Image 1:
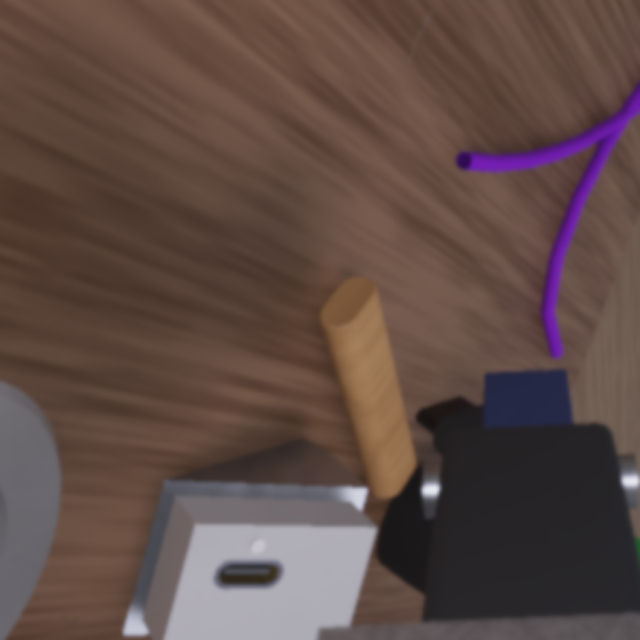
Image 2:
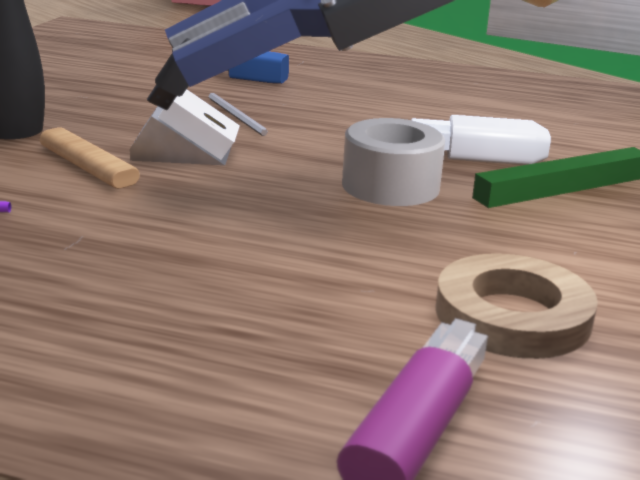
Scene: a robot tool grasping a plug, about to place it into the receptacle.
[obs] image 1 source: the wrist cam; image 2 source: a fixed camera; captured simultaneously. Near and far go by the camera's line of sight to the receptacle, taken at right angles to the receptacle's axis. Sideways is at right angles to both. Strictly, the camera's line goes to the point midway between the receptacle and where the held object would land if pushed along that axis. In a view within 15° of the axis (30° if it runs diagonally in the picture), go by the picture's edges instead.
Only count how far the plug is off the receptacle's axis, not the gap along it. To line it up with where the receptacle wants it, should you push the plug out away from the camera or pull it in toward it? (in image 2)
Push out
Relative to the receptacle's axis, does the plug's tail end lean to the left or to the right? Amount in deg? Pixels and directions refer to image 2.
0 degrees
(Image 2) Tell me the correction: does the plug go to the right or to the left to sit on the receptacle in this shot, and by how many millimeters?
To the right, 19.6 millimeters
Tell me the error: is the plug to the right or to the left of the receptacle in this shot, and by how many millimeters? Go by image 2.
To the left, 19.6 millimeters
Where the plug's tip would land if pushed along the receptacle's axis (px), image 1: (430, 402)
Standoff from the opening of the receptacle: 2.8 mm
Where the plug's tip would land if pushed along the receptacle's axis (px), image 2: (152, 111)
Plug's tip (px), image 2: (157, 104)
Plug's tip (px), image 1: (440, 409)
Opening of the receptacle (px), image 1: (249, 574)
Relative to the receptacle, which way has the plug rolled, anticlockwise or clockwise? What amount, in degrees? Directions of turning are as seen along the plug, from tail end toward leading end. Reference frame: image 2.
Anticlockwise, 22 degrees
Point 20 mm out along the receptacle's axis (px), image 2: (245, 78)
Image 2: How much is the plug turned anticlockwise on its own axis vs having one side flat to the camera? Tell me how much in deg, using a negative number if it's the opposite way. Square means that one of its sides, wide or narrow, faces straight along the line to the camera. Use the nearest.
23
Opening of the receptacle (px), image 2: (214, 121)
